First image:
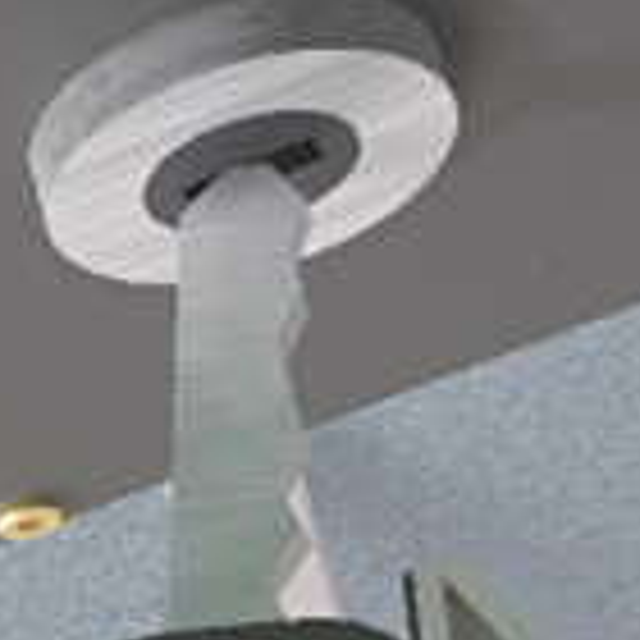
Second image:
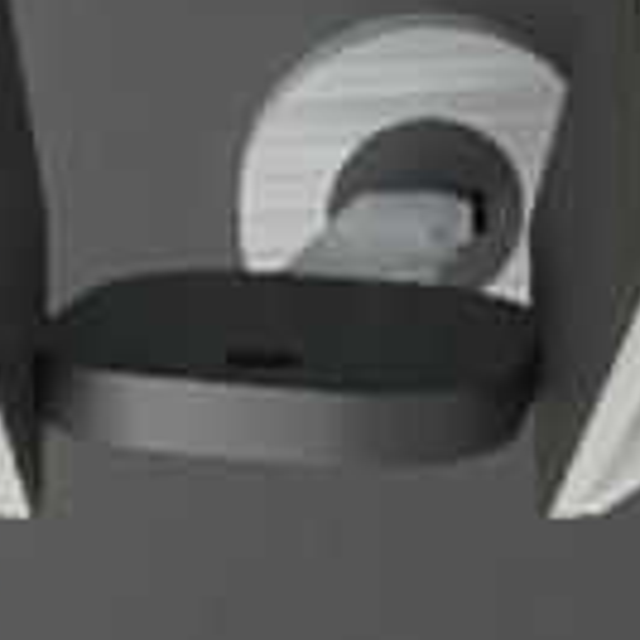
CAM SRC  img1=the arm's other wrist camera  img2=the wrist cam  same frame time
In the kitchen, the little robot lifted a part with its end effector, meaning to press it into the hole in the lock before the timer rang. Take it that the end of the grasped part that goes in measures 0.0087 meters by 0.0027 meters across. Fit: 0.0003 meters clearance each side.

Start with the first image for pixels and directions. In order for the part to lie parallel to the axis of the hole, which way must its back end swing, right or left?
right

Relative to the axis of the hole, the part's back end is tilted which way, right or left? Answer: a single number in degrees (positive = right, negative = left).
-14

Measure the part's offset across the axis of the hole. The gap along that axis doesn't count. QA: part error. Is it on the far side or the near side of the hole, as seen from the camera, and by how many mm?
Near side, 0.6 mm

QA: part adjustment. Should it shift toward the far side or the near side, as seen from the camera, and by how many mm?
Far side, 0.6 mm

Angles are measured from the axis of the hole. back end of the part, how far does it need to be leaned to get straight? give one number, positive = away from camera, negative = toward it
+8°

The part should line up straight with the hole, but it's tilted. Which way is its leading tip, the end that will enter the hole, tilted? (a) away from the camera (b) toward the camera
a

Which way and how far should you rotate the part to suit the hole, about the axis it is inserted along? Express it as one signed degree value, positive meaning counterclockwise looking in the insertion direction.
+4°

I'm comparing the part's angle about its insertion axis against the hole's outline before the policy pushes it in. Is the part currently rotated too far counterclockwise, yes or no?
No.
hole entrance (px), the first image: (252, 173)
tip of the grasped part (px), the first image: (252, 178)
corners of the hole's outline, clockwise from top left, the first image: (177, 189), (311, 135), (326, 157), (194, 210)
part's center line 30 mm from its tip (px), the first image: (243, 598)
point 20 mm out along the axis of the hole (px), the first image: (332, 450)
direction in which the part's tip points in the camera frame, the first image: [0.02, -0.93, 0.38]
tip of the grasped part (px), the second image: (426, 210)
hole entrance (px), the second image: (425, 215)
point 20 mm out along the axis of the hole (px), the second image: (445, 322)
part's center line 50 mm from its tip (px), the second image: (275, 378)
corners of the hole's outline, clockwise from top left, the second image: (361, 197), (488, 189), (489, 233), (362, 242)
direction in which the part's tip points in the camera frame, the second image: [0.24, -0.38, 0.89]
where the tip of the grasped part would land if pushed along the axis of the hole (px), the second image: (425, 207)
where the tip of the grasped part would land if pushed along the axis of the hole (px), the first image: (249, 169)

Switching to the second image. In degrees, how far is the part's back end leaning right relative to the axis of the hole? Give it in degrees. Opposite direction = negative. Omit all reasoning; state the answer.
-11

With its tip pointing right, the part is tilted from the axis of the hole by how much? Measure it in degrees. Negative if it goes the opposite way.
+11

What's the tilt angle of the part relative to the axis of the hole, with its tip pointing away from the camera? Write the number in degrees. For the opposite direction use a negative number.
+12

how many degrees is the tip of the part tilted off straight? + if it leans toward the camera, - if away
-12°
